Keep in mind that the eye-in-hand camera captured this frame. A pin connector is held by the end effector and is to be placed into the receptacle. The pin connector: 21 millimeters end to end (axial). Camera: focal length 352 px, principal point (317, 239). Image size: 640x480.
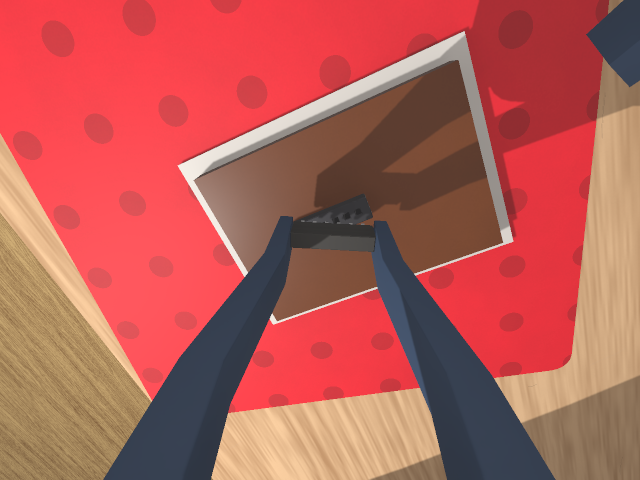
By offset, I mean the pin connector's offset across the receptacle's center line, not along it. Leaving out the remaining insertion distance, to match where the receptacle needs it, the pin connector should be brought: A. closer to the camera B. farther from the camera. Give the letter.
B
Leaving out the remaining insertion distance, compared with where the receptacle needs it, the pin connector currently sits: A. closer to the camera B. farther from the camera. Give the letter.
A
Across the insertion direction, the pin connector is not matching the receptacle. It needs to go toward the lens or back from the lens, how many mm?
Back from the lens, 1 mm.
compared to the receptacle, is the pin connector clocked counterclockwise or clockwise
clockwise
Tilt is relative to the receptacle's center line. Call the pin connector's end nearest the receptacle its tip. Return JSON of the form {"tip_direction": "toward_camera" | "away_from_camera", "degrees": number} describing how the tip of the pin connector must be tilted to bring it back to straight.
{"tip_direction": "toward_camera", "degrees": 2}
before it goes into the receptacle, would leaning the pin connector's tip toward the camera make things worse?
no
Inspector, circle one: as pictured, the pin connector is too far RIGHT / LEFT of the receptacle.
Right
